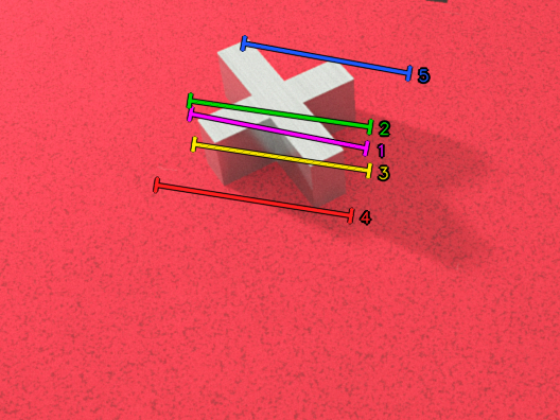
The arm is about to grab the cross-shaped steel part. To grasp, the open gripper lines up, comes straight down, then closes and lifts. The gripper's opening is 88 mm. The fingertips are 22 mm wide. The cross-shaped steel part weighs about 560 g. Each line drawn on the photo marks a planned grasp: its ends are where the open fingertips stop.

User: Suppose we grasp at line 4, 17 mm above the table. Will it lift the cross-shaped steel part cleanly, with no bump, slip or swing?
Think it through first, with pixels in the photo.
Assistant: Open fingertips: (156, 185) and (350, 215)
Way in: clear.
Between the pads: nothing. They close 2 mm to the side of it.
Answer: No
